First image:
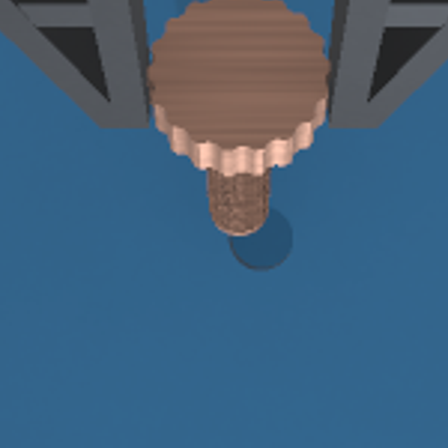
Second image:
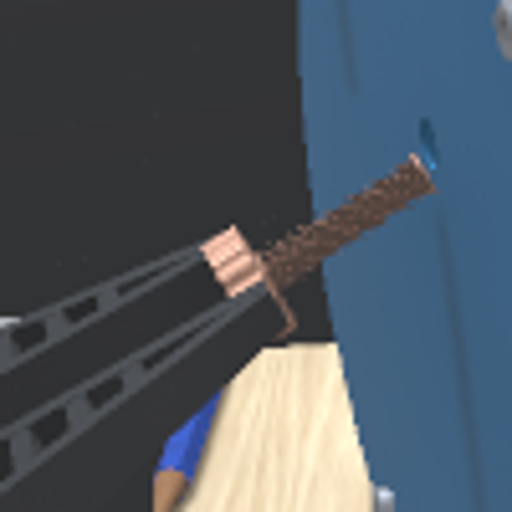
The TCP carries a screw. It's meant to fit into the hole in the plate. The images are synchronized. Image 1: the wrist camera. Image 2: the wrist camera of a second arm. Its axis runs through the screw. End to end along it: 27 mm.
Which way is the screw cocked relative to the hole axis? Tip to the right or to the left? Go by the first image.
left
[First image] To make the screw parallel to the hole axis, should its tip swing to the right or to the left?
right
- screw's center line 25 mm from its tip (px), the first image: (239, 84)
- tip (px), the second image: (425, 172)
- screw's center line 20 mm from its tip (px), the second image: (286, 262)
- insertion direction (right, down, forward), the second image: [0.94, -0.16, 0.29]
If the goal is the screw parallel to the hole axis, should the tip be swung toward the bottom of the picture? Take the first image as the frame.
no
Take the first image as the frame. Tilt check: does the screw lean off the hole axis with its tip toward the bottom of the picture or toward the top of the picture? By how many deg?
down, 26°
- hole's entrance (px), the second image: (428, 142)
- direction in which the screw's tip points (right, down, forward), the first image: [0.00, 0.42, 0.91]
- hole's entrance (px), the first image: (260, 238)
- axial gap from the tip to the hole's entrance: 1.3 mm
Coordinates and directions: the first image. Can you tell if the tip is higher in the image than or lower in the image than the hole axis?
higher
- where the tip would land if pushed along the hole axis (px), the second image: (435, 170)
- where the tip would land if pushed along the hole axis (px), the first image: (240, 208)
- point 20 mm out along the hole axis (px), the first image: (248, 252)
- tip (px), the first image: (239, 209)
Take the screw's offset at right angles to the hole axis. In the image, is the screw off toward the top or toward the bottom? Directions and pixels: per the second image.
Bottom
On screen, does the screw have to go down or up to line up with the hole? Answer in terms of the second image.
Up
